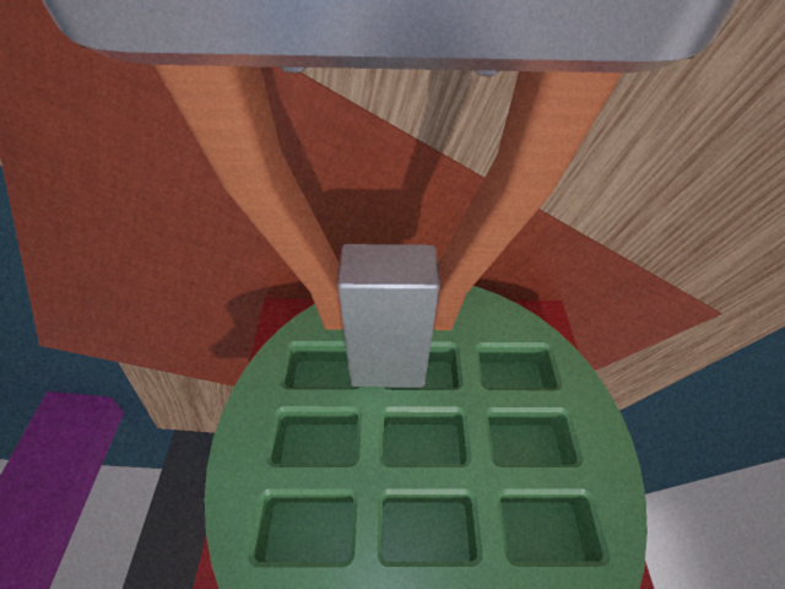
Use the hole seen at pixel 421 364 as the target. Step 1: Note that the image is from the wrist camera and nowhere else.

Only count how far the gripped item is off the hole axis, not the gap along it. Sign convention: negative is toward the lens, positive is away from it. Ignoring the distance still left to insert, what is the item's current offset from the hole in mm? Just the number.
-4.4
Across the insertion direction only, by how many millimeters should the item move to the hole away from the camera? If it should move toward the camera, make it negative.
+4.4 mm
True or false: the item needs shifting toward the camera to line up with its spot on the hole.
False
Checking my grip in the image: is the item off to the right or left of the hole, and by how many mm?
Left, 18.1 mm
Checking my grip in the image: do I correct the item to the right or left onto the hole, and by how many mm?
Right, 18.1 mm
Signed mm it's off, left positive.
18.1 mm
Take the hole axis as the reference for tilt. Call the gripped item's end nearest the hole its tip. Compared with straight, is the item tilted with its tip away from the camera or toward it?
It's tilted with its tip toward the camera.
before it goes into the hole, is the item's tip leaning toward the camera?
yes
